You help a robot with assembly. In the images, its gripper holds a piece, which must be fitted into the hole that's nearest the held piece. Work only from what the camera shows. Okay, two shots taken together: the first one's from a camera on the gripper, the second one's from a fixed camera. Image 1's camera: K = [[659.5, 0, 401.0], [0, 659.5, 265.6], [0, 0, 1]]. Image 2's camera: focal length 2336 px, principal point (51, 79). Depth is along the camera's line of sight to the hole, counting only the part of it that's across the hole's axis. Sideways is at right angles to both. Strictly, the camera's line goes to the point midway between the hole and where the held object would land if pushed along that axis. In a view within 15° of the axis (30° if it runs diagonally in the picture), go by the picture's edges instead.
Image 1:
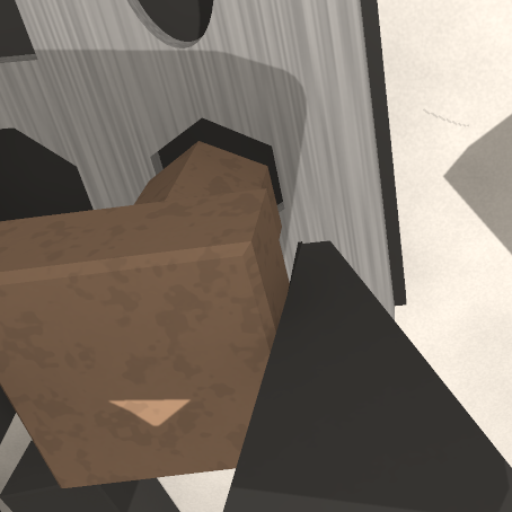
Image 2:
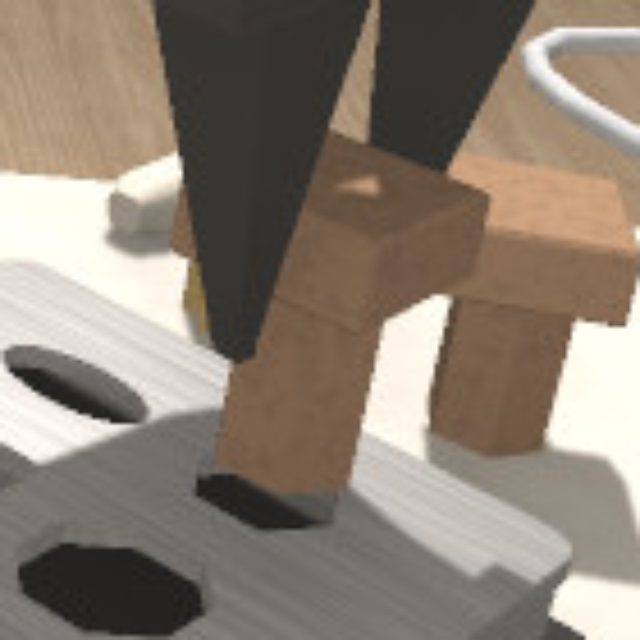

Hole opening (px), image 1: (219, 183)
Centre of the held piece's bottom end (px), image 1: (217, 204)
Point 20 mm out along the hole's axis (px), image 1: (193, 240)
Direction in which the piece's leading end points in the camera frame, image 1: [-0.05, -0.53, 0.85]
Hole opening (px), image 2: (267, 489)
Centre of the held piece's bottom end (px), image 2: (282, 457)
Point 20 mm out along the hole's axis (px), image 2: (291, 374)
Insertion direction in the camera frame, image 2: [-0.15, 0.92, 0.36]
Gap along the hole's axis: 6.1 mm
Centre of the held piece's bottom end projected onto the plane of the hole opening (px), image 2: (275, 491)
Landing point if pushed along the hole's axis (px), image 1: (224, 188)
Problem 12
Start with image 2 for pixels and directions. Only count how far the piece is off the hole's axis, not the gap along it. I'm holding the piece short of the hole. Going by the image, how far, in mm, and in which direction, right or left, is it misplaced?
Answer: 1.3 mm, right
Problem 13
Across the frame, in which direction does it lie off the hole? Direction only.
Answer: right
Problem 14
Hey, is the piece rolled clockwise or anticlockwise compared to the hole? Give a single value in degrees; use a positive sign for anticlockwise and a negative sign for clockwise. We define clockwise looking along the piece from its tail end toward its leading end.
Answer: 2
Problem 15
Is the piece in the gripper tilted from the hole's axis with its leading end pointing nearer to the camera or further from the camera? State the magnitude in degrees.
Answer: Nearer, 2°
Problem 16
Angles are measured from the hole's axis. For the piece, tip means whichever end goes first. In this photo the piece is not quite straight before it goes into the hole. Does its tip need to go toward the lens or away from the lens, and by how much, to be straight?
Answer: Away from the lens, 2°
